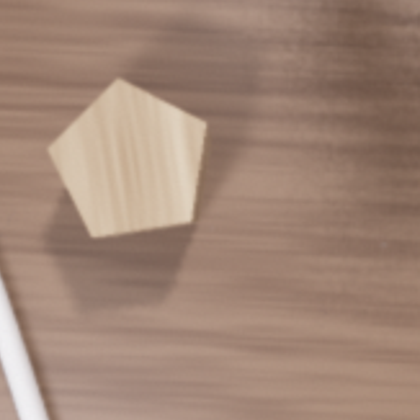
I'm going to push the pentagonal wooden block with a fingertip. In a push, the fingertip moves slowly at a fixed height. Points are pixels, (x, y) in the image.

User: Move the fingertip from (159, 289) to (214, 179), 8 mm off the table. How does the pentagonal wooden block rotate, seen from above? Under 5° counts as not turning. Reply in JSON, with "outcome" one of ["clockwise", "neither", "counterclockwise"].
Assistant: {"outcome": "counterclockwise"}

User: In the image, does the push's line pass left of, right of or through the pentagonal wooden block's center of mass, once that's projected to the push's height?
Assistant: Right of it

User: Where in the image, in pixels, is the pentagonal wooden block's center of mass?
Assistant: (140, 166)

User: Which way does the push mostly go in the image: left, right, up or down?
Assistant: up
